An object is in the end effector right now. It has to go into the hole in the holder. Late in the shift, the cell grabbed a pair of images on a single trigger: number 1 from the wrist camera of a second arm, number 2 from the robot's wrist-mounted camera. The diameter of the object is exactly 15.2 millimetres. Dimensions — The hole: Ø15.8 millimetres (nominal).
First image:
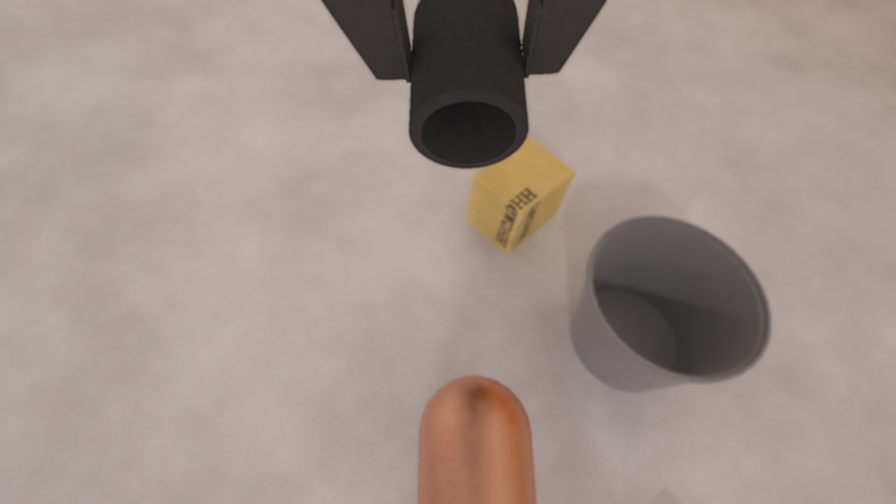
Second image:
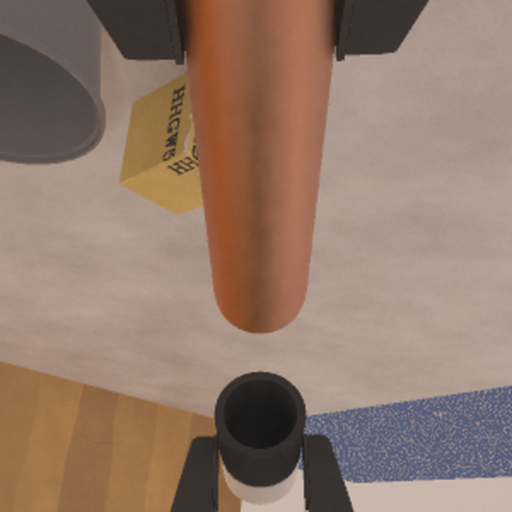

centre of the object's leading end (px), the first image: (473, 376)
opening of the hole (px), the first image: (468, 135)
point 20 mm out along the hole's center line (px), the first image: (471, 245)
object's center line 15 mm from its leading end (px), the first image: (476, 496)
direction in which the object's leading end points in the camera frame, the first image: [0.00, -0.91, 0.42]
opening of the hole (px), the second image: (260, 413)
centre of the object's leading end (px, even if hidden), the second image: (260, 308)
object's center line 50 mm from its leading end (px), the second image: (259, 104)
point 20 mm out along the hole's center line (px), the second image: (260, 378)
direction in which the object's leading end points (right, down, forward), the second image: [0.03, 0.37, 0.93]
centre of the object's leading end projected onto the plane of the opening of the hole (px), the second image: (260, 388)
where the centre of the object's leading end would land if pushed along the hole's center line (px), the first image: (467, 156)

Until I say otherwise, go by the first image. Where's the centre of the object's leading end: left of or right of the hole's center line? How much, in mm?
0 mm

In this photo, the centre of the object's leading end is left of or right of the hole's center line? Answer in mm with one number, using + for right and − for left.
0

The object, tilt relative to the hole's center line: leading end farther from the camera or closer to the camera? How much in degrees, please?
0 degrees

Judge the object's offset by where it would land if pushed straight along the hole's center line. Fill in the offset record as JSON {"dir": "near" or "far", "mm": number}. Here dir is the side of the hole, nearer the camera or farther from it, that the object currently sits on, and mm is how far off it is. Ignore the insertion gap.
{"dir": "far", "mm": 6}

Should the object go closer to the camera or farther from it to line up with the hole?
Closer

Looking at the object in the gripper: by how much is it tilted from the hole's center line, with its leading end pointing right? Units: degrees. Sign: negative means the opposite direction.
0
